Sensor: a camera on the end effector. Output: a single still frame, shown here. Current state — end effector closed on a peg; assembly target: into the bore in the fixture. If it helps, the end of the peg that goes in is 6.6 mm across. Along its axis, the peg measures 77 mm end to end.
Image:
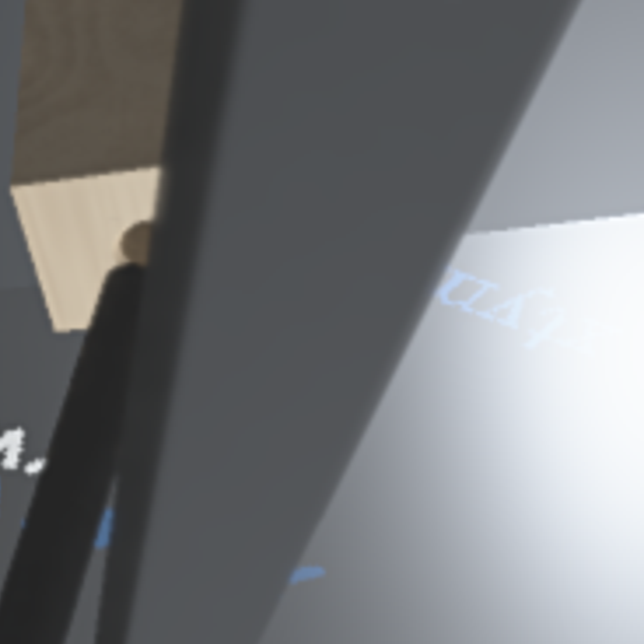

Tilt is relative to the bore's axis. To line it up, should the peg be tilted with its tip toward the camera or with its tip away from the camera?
Tilt it 7° with its tip toward the camera.

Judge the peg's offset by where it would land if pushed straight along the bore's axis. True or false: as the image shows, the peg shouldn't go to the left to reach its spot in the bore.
True

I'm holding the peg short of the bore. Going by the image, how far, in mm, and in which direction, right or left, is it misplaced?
1.6 mm, left

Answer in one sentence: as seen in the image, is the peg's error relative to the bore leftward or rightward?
Its error is leftward.

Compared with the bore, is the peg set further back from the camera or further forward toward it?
Further forward

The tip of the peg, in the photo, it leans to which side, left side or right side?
right

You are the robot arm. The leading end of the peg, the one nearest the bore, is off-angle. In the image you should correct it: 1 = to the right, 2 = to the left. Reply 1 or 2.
2

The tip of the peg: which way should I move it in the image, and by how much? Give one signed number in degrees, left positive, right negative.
11°
